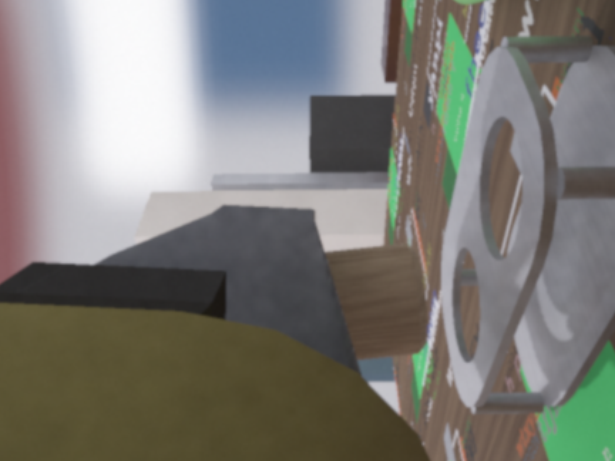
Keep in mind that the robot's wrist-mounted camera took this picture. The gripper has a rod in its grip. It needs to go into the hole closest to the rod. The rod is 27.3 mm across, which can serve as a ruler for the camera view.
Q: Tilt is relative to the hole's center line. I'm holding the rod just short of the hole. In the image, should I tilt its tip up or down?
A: Down
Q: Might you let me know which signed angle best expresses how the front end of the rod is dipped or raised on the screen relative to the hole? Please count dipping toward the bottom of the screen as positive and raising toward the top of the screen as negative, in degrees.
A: -5°
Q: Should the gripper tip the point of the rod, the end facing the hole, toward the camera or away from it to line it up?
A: Away from it
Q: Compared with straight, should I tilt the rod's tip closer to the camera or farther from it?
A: Farther from the camera.
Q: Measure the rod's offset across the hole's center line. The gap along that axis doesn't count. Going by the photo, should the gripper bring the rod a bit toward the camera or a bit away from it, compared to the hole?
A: A bit toward the camera, 4 mm.
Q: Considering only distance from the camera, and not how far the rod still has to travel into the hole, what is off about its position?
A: It is too far from the camera
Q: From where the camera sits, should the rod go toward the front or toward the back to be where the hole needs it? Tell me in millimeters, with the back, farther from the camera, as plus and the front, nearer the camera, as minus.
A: -4 mm
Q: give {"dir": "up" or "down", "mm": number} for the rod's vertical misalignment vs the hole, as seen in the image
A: {"dir": "up", "mm": 2}
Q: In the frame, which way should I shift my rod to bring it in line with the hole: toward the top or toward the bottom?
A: bottom
